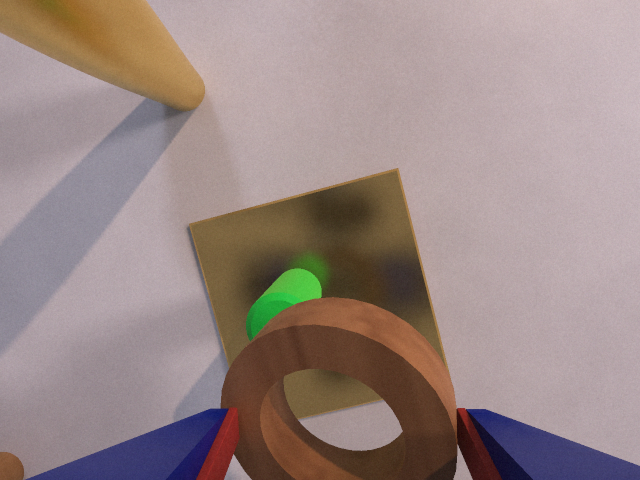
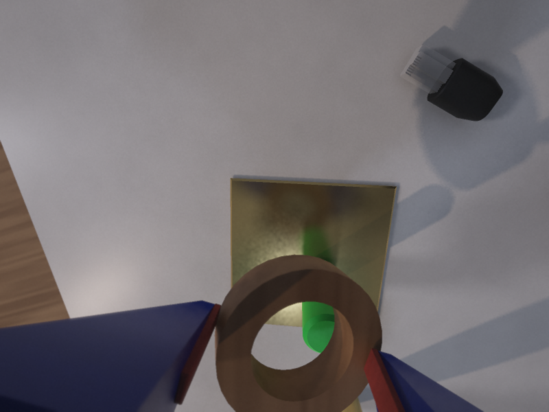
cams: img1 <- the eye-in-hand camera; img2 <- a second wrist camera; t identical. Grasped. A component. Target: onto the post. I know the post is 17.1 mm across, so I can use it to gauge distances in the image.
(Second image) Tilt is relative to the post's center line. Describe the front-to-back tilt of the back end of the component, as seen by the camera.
Leaning toward the camera

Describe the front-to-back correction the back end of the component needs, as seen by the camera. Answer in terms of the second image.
Leaning away from the camera

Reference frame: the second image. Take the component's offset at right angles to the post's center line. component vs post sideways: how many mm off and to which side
11.2 mm, left

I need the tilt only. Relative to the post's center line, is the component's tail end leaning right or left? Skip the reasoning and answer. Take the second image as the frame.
right

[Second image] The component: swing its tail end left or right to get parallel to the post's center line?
left

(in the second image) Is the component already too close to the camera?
Yes

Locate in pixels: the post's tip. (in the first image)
(278, 328)

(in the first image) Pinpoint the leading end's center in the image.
(344, 395)

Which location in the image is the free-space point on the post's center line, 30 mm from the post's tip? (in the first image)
(252, 377)

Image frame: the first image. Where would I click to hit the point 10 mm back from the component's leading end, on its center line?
(332, 427)

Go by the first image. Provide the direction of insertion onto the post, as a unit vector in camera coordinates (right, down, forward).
[0.05, -0.07, 1.00]

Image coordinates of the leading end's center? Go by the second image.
(291, 326)

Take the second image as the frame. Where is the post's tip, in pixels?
(326, 337)

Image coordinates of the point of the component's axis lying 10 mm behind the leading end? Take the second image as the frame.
(301, 347)

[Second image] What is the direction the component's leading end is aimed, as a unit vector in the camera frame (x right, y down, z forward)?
[-0.22, -0.14, 0.97]

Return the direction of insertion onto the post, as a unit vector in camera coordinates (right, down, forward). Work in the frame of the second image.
[0.08, -0.27, 0.96]

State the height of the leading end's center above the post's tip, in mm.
13.7 mm

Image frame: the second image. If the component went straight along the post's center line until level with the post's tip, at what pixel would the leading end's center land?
(292, 300)

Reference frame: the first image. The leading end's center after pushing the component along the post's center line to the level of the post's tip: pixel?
(343, 370)

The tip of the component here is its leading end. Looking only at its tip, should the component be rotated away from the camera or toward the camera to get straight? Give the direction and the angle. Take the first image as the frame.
Away from the camera, 15°
